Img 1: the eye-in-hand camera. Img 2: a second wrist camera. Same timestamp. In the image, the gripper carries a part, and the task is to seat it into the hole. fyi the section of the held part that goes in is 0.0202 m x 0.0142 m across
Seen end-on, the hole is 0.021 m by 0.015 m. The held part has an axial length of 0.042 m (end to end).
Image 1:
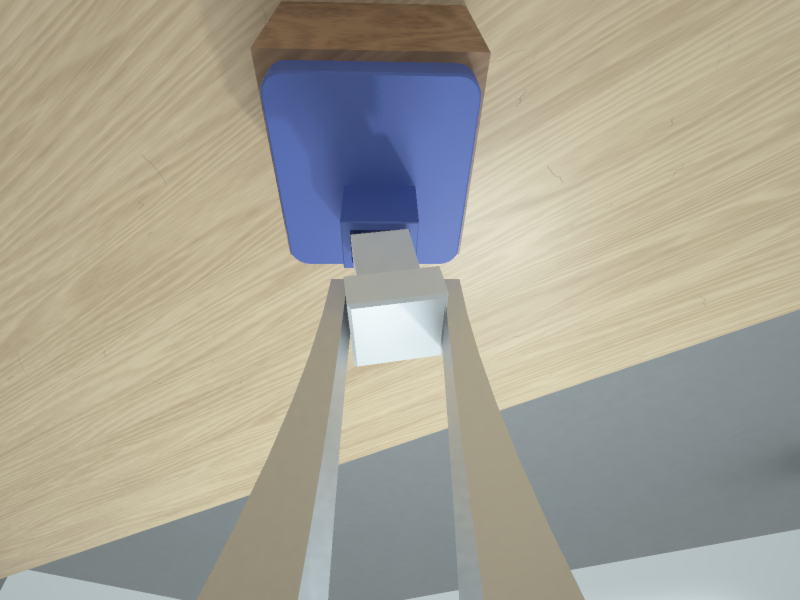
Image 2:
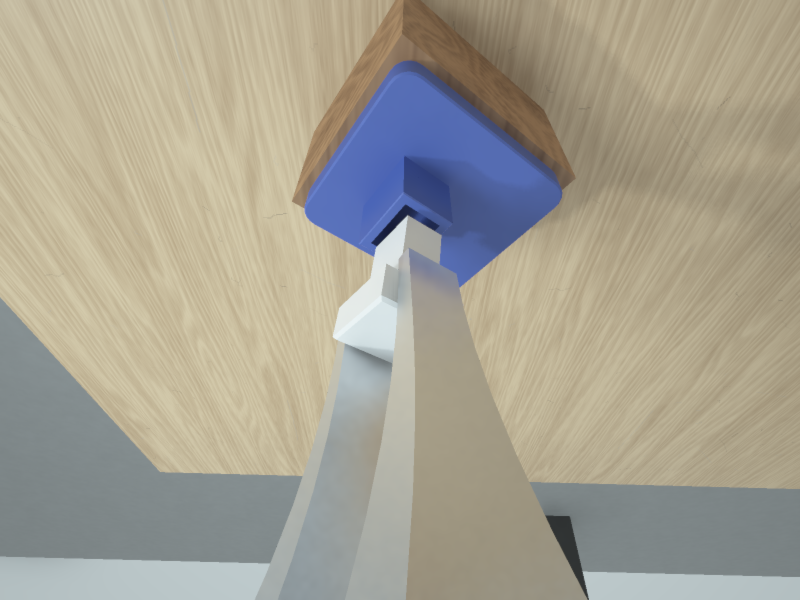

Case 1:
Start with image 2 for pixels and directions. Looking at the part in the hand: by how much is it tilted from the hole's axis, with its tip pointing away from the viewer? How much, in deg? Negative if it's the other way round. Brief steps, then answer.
Tip at [408, 239]
10 mm back along its center line: [405, 260]
If it were straight, that would be at [408, 258]
The difference has a component of 2.4 px away from the viewer
At about 2.21 px/mm, that's 2.4 / 2.21 = 1.1 mm
Its tail end leans asin(1.1 / 10) = 6° that way, so its tip points toward the viewer
=> -6
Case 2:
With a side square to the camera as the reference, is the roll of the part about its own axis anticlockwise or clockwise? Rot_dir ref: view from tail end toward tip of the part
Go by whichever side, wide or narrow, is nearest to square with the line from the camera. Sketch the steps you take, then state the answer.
Across its tip, its midline runs from [394, 231] to [421, 246]
Square to the camera, that would run from [391, 237] to [424, 241]
So it's rolled about 30° clockwise
=> clockwise
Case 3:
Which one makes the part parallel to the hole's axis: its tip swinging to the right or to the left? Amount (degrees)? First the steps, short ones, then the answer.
Tip at [408, 239]
10 mm back along its center line: [405, 260]
If it were straight, that would be at [408, 258]
The difference has a component of 2.5 px to the left
At about 2.94 px/mm, that's 2.5 / 2.94 = 0.9 mm
Its tail end leans asin(0.9 / 10) = 5° that way, so its tip points to the right
=> left, 5°
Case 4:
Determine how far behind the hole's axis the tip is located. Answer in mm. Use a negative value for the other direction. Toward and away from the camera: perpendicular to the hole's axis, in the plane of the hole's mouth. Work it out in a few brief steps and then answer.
Image 2: tip at [408, 239], hole at [404, 234]
Image 1: tip at [379, 245], hole at [379, 246]
Let g be the gap along the axis, d the offset away from image 2's camera, and s the offset to the right in image 2
s ≈ 1.3 mm
In image 2 it looks 1.6 mm out along the axis: 0.62 g + 0.78 d = 1.6
In image 1 it looks -0.3 mm out along the axis: 0.62 g - 0.47 d - 0.63 s = -0.3
Solving: g = 1.5 mm, d = 0.9 mm
=> +0.9
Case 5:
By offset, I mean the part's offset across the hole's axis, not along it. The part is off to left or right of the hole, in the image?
Right
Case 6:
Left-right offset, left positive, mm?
-1.3 mm
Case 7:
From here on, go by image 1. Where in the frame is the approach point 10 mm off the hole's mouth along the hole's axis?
[379, 264]
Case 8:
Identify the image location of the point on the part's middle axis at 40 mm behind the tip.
[398, 329]
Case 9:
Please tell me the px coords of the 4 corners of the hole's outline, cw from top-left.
[349, 229], [409, 230], [407, 262], [351, 262]
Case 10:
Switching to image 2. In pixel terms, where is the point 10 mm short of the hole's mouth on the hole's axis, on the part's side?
[404, 253]
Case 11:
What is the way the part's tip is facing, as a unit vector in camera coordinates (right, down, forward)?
[0.10, -0.79, 0.60]
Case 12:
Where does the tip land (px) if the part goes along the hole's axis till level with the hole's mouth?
[408, 236]
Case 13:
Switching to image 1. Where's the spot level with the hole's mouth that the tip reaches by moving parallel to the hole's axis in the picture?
[379, 243]
